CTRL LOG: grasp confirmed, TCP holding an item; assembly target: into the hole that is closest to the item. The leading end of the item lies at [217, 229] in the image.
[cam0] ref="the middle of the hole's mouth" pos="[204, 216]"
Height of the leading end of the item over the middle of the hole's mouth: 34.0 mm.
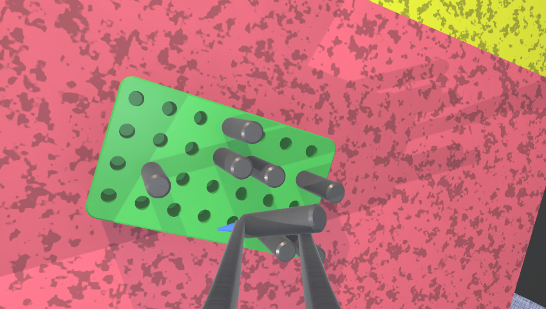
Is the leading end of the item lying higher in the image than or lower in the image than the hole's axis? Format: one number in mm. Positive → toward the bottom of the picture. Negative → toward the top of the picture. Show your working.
Tip at [217, 229], hole at [204, 216]
Gap along the axis ≈ 34.0 mm
Pushed straight in, it lands at [203, 210]
Its miss has a component of 6.4 px toward the top of the picture
Scale that way ≈ 1.92 px/mm
Offset = 6.4 / 1.92 = 3.3 mm
Answer: -3.3
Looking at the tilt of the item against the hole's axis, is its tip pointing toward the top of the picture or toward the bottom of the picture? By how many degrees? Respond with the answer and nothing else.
Down, 16 deg
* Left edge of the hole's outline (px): [197, 217]
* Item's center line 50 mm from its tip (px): [307, 219]
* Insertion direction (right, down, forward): [-0.34, -0.13, 0.93]
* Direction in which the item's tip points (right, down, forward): [-0.71, 0.18, 0.68]
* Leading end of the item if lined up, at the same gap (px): [219, 236]
